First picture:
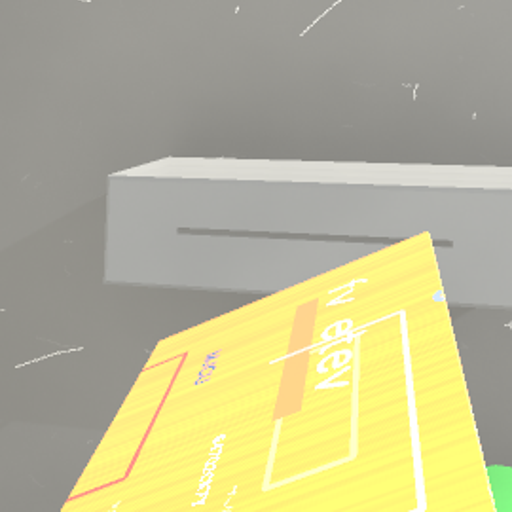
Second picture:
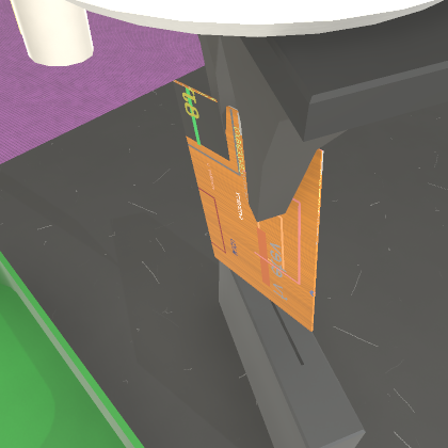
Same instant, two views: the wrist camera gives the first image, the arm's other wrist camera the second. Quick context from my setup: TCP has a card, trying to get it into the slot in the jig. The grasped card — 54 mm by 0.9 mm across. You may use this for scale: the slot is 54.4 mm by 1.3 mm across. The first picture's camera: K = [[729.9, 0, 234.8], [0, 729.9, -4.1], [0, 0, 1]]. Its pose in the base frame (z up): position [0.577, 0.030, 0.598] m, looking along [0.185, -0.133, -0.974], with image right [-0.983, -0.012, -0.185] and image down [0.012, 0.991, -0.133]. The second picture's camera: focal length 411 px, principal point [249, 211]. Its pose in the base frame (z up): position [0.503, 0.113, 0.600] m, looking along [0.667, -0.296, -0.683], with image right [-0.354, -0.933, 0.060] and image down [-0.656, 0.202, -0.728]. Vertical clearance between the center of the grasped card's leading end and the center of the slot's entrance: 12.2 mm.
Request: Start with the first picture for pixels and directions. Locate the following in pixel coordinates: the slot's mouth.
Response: [309, 237]
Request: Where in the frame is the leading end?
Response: [290, 289]
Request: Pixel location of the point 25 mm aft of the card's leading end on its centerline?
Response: [272, 360]
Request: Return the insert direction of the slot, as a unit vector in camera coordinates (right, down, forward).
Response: [0.18, 0.13, 0.97]
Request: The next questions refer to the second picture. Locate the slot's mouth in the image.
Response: [275, 308]
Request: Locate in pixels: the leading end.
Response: [259, 290]
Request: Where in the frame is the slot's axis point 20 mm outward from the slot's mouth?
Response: [280, 279]
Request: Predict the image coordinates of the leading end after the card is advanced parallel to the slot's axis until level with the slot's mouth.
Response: [257, 307]
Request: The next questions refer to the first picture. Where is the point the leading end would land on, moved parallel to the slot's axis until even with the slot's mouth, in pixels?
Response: [297, 273]
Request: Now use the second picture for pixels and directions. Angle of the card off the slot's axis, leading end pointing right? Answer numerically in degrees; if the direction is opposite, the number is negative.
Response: 8
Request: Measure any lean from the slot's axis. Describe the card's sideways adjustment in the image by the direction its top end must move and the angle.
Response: Right, 8°
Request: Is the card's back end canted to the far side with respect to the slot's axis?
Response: no
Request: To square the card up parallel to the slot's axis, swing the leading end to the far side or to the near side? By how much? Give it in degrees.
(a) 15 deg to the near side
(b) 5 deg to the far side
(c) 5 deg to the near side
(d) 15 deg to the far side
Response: c
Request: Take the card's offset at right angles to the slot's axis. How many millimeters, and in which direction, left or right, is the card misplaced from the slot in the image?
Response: 7.4 mm, left
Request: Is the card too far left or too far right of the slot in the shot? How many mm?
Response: Left, 7.4 mm
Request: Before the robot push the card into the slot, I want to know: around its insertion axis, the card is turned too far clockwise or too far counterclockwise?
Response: Too far counterclockwise
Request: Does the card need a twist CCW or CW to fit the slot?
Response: It needs a 25° twist CW.
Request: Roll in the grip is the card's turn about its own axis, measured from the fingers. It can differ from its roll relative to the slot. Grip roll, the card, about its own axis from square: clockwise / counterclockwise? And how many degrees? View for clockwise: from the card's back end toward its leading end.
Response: 26 deg counterclockwise
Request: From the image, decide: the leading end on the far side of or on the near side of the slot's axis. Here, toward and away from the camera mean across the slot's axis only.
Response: near side
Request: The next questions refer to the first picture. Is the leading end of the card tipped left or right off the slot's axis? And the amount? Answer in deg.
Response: 0 deg
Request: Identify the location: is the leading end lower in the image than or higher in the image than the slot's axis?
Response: lower
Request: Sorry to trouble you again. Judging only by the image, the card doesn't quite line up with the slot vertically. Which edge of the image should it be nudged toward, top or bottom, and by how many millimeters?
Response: Top, 7.1 mm
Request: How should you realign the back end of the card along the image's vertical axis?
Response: Tilt it up
